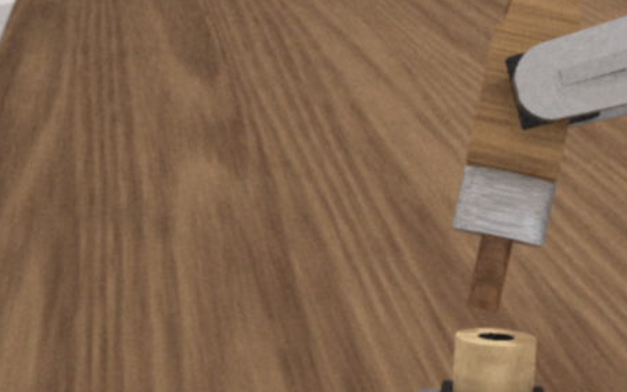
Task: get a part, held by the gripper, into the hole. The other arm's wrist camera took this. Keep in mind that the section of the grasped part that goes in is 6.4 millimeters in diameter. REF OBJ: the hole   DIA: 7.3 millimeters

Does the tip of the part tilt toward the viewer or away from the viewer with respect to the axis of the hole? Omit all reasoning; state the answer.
Toward
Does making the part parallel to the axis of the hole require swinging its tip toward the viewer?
No
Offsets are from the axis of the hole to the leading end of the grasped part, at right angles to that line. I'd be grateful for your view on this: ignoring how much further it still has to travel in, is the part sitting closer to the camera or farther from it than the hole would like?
farther
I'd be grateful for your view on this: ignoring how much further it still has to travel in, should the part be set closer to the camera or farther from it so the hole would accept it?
closer
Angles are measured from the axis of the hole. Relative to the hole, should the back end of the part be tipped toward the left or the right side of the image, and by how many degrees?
Toward the left side, 8 degrees
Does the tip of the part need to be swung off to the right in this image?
Yes.
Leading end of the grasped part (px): (482,308)
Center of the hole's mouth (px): (496,336)
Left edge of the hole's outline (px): (477,335)
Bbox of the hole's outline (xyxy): [477, 332, 514, 340]
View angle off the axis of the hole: 78°
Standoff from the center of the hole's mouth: 4.8 mm
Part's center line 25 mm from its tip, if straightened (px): (490,180)
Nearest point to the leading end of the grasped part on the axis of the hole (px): (497,312)
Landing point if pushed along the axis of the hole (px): (480,332)
